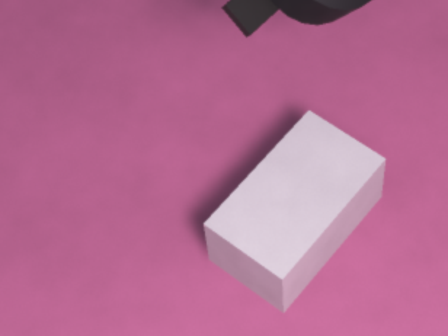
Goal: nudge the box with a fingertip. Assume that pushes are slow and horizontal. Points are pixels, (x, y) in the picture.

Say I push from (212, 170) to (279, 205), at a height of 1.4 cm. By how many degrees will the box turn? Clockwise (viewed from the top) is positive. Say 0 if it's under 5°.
0
